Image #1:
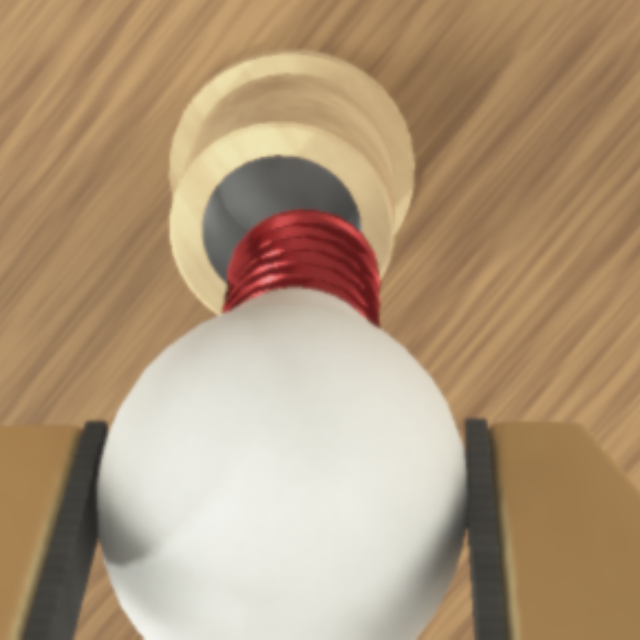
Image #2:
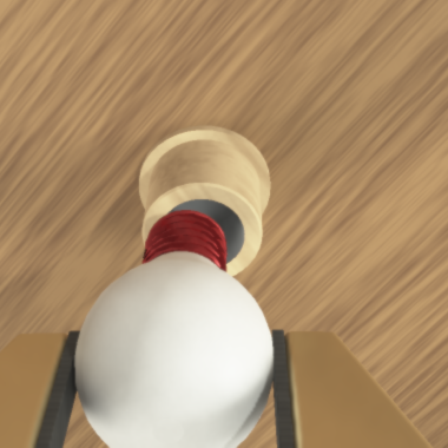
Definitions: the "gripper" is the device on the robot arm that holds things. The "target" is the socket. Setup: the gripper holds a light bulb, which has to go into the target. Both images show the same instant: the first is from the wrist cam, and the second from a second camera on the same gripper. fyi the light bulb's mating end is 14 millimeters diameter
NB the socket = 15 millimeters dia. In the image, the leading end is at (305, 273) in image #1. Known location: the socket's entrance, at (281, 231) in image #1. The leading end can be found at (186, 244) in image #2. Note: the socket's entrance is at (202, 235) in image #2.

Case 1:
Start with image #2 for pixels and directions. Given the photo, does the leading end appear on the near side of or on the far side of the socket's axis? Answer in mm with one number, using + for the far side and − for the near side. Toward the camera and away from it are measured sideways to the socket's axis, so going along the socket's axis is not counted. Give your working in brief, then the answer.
Image #2: leading end at (186, 244), socket at (202, 235)
Image #1: leading end at (305, 273), socket at (281, 231)
Let g be the gap along the axis, d the offset away from image #2's camera, and s the offset to the right in image #2
s ≈ -2.6 mm
In image #2 it looks 1.7 mm out along the axis: 0.59 g + 0.81 d + 0.01 s = 1.7
In image #1 it looks 3.4 mm out along the axis: 0.4 g - 0.91 d + 0.09 s = 3.4
Solving: g = 5.2 mm, d = -1.7 mm
Answer: -1.7
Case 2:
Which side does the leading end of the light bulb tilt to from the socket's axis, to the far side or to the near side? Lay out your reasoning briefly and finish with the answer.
Leading end at (186, 244)
30 mm back along its center line: (175, 358)
If it were straight, that would be at (176, 378)
The difference has a component of 18.4 px to the near side
At about 5.67 px/mm, that's 18.4 / 5.67 = 3.2 mm
Its rear end leans asin(3.2 / 30) = 6° that way, so its leading end points to the far side
Answer: Far side
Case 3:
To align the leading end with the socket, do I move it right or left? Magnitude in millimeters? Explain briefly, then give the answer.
Leading end at (186, 244), socket at (202, 235)
Gap along the axis ≈ 5.2 mm
Pushed straight in, it lands at (187, 226)
Its miss has a component of 14.8 px left
Scale that way ≈ 5.74 px/mm
Offset = 14.8 / 5.74 = 2.6 mm
Answer: Right, 2.6 mm
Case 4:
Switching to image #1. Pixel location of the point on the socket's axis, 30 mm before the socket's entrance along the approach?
(254, 390)
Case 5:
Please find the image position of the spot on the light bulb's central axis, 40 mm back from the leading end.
(274, 587)
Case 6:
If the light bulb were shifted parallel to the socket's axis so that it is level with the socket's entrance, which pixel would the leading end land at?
(308, 250)
